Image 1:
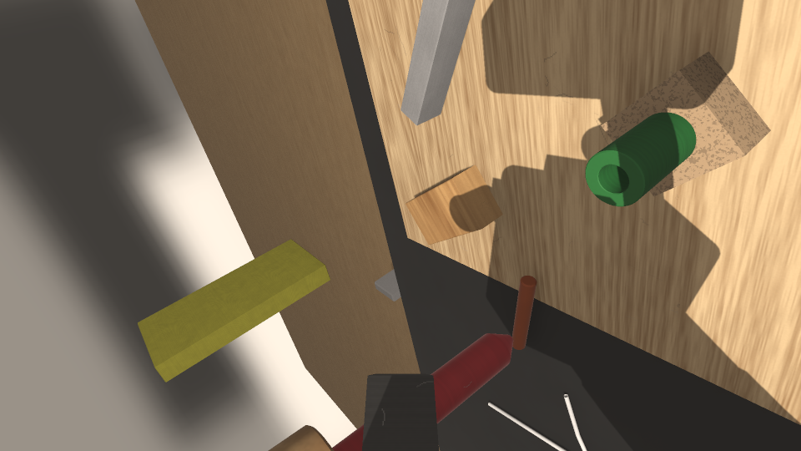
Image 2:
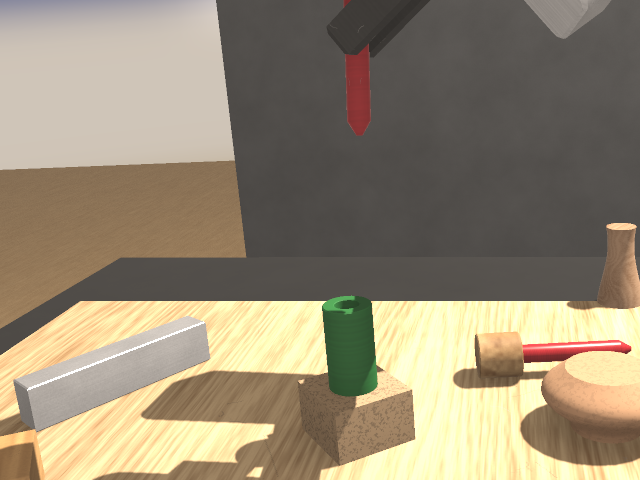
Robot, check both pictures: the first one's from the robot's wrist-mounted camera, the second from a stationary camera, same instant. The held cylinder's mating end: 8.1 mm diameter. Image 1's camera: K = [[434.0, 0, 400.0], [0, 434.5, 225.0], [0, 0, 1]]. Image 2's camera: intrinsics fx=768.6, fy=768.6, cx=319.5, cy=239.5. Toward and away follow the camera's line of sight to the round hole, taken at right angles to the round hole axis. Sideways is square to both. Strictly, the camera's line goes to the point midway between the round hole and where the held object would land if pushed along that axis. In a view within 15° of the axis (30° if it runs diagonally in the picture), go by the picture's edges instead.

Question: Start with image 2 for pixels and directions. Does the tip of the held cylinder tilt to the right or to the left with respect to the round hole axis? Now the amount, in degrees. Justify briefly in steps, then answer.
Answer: Tip at (359, 135)
20 mm back along its center line: (357, 75)
If it were straight, that would be at (355, 75)
The difference has a component of 2.8 px to the right
At about 2.99 px/mm, that's 2.8 / 2.99 = 0.9 mm
Its tail end leans asin(0.9 / 20) = 3° that way, so its tip points to the left
Answer: left, 3°

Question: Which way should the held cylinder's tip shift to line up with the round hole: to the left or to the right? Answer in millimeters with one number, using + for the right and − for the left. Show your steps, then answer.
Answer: Tip at (359, 135), round hole at (346, 304)
Gap along the axis ≈ 64.5 mm
Pushed straight in, it lands at (372, 312)
Its miss has a component of 25.0 px to the right
Scale that way ≈ 2.71 px/mm
Offset = 25.0 / 2.71 = 9.2 mm
Answer: -9.2

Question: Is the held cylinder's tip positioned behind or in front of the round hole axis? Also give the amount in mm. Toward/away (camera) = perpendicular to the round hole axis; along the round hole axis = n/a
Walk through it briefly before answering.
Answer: Image 2: tip at (359, 135), round hole at (346, 304)
Image 1: tip at (509, 338), round hole at (612, 179)
Let g be the gap along the axis, d the offset away from image 2's camera, and s the offset to the right in image 2
s ≈ 9.2 mm
In image 2 it looks 56.6 mm out along the axis: 0.94 g + 0.35 d - 0.01 s = 56.6
In image 1 it looks 14.1 mm across the axis (down is positive): -0.82 d + 0.58 s = 14.1
Solving: g = 64.3 mm, d = -10.7 mm
Answer: in front, 10.7 mm

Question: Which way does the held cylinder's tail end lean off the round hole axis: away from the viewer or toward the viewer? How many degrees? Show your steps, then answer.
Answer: If it were straight, the held cylinder would be seen about 82° from end-on
It's seen about 89° from end-on
Its tail end leans 89 - 82 = 7° away from the viewer, so its tip points toward the viewer
Answer: away, 7°
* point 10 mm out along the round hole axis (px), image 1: (594, 193)
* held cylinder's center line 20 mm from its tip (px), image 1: (447, 387)
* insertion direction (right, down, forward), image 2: [0.09, 0.96, 0.27]
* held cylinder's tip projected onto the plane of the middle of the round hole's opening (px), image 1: (649, 212)
